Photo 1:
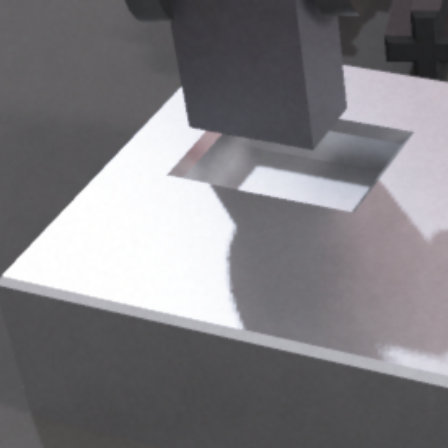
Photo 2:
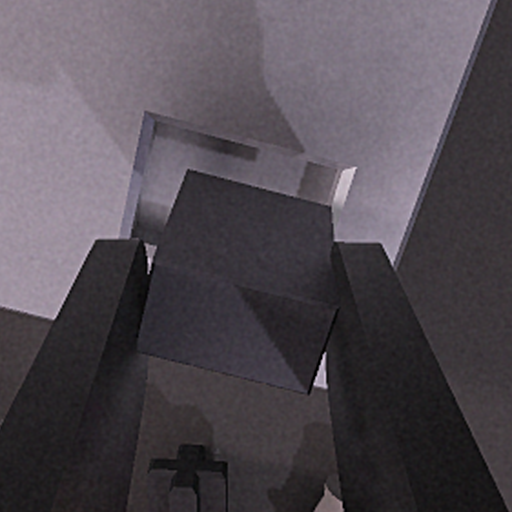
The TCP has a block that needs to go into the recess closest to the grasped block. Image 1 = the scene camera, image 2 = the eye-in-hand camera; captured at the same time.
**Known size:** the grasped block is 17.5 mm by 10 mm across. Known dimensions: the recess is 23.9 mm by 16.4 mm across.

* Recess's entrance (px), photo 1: (291, 153)
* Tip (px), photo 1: (268, 120)
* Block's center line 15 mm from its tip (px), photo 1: (253, 12)
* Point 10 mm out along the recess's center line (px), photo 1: (282, 84)
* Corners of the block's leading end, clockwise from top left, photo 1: (225, 89), (347, 110), (313, 152), (189, 129)
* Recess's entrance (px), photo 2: (232, 209)
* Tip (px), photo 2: (249, 224)
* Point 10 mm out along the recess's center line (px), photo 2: (225, 240)
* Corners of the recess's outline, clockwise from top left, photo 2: (152, 123), (343, 173), (305, 289), (127, 243)
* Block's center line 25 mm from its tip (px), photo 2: (234, 322)
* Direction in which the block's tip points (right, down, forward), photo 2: [0.06, -0.43, 0.90]
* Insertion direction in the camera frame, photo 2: [0.07, -0.44, 0.90]
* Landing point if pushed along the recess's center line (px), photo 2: (251, 210)
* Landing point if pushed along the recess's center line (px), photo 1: (272, 152)
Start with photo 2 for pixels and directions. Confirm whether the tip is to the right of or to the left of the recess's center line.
Right
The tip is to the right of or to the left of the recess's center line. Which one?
Right
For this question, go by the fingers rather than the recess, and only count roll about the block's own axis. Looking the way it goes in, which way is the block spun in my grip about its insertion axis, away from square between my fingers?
Clockwise
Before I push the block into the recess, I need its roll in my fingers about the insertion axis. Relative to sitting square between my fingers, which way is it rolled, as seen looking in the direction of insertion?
Clockwise
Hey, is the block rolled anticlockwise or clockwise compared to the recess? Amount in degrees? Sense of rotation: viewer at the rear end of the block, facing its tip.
0°
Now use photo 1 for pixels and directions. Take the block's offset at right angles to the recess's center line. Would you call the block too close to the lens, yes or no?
No
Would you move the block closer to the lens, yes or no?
Yes
